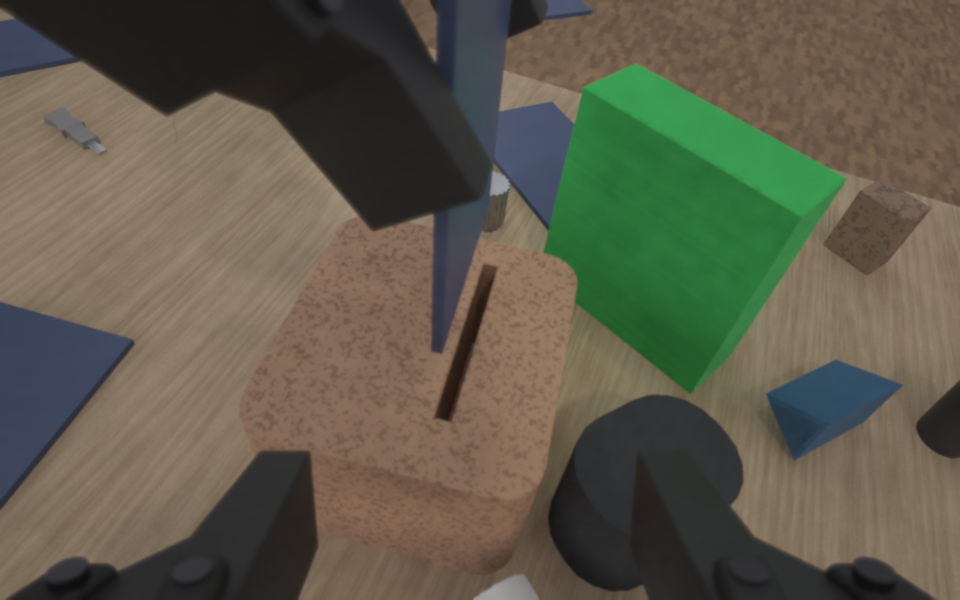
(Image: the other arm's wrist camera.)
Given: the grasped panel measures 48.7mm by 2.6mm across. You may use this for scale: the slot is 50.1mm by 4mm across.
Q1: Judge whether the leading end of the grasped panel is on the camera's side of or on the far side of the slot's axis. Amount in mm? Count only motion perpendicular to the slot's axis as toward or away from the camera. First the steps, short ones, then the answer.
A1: Lower end at (462, 273), slot at (469, 333)
Gap along the axis ≈ 8.6 mm
Pushed straight in, it lands at (459, 296)
Its miss has a component of 34.7 px away from the camera
Scale that way ≈ 3.04 px/mm
Offset = 34.7 / 3.04 = 11.4 mm
=> Far side, 11.4 mm
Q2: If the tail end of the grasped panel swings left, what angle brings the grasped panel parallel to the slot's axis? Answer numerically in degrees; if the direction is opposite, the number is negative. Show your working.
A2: Lower end at (462, 273)
50 mm back along its center line: (475, 96)
If it were straight, that would be at (483, 88)
The difference has a component of 6.6 px left
At about 5.39 px/mm, that's 6.6 / 5.39 = 1.2 mm
Its tail end leans asin(1.2 / 50) = 1° that way, so its lower end points right
=> -1
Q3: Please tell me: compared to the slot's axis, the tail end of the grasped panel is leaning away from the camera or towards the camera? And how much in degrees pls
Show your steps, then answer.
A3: If it were straight, the grasped panel would be seen about 44° from end-on
It's seen about 41° from end-on
Its tail end leans 44 - 41 = 3° towards the camera, so its lower end points away from the camera
=> Towards, 3 degrees
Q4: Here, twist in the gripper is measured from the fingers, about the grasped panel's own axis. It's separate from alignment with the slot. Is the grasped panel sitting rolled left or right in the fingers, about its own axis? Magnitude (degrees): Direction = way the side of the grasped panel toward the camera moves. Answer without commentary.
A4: 0 degrees
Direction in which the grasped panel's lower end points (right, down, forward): [-0.07, 0.62, 0.78]
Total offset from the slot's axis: 11.9 mm
